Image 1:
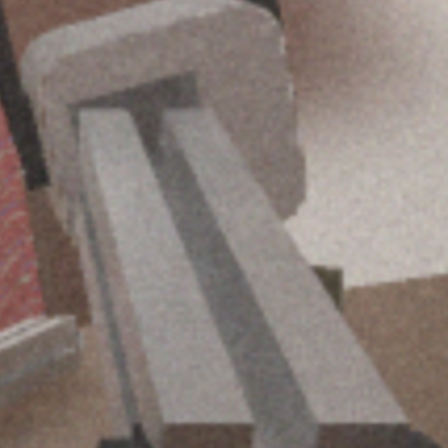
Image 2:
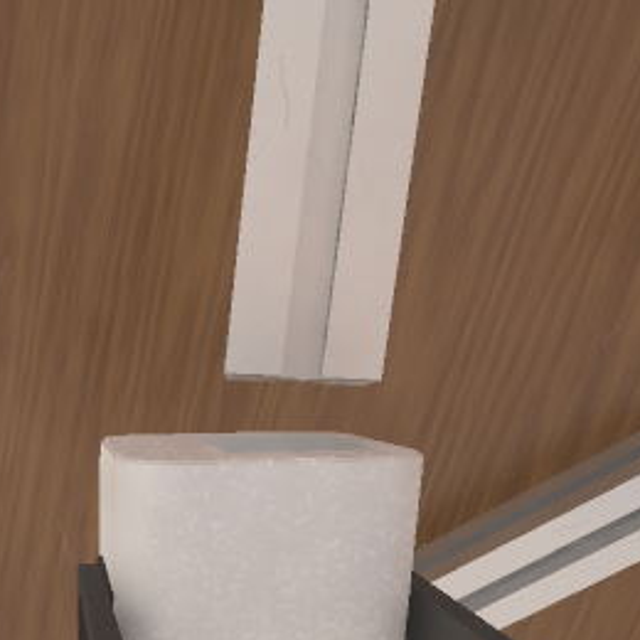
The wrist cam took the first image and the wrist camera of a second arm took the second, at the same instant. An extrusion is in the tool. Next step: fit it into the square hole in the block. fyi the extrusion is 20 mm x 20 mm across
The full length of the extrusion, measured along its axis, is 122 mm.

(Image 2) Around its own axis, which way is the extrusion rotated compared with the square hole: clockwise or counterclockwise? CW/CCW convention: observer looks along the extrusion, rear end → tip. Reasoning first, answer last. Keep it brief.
Across its tip, its midline runs from (226, 376) to (371, 383)
Matched to the square hole, that would run from (228, 375) to (366, 384)
So it's rolled about 14° clockwise
Final answer: Clockwise
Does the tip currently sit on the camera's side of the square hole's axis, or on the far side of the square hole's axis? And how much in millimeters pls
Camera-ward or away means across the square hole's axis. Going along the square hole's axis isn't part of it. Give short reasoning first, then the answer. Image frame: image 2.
Image 2: tip at (297, 380), square hole at (281, 443)
Image 1: tip at (141, 172), square hole at (143, 149)
Let g be the gap along the axis, d the offset away from image 2's camera, and s the offset to the right in image 2
s ≈ 1.6 mm
In image 2 it looks 9.0 mm out along the axis: 0.99 g + 0.1 d = 9.0
In image 1 it looks 2.8 mm across the axis (down is positive): 0.75 d + 0.66 s = 2.8
Solving: g = 8.9 mm, d = 2.3 mm
Final answer: Far side, 2.3 mm
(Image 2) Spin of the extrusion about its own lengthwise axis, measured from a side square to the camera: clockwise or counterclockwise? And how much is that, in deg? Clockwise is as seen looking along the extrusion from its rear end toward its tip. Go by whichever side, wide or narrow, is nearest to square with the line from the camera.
Counterclockwise, 3°
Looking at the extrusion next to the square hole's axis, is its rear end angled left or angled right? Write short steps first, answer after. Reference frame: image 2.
Tip at (297, 380)
30 mm back along its center line: (324, 156)
If it were straight, that would be at (311, 152)
The difference has a component of 13.4 px right
At about 7.79 px/mm, that's 13.4 / 7.79 = 1.7 mm
Its rear end leans asin(1.7 / 30) = 3° that way, so its tip points left
Final answer: Right
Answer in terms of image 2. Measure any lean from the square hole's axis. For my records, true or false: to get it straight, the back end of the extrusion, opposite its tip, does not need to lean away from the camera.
True
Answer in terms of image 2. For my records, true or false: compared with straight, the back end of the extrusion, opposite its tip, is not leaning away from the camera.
False
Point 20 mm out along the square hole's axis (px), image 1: (165, 169)
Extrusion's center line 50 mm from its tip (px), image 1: (178, 269)
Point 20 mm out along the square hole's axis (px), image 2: (290, 298)
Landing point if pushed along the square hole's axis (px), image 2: (293, 441)
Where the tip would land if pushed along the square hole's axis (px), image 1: (132, 163)
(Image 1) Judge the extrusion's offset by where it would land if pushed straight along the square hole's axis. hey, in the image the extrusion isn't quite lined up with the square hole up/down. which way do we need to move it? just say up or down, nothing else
up
